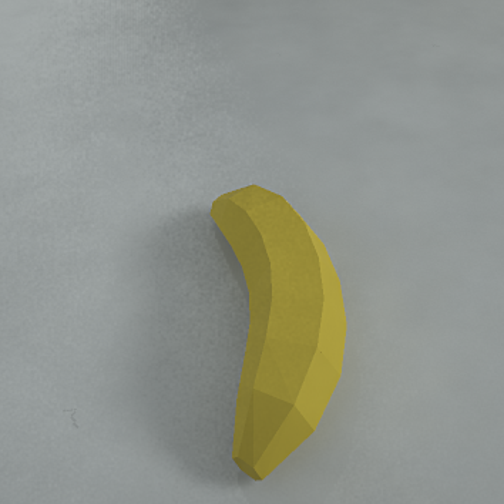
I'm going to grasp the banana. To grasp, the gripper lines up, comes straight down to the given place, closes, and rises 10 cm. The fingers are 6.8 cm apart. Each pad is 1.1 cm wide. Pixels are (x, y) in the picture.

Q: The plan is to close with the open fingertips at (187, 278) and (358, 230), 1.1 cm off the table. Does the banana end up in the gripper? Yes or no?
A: Yes
